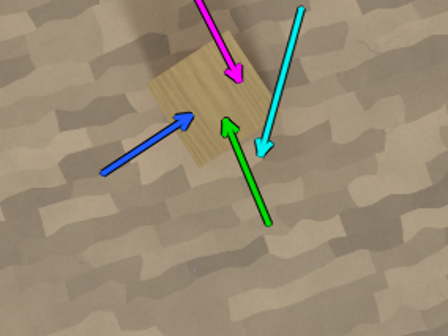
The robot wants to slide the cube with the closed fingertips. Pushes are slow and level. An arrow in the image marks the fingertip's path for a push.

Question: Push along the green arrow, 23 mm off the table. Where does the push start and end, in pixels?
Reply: From [268, 223] to [225, 120]

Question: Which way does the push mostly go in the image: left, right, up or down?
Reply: up

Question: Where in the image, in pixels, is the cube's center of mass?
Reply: [216, 98]

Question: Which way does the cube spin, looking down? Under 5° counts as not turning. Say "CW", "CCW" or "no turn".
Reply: no turn
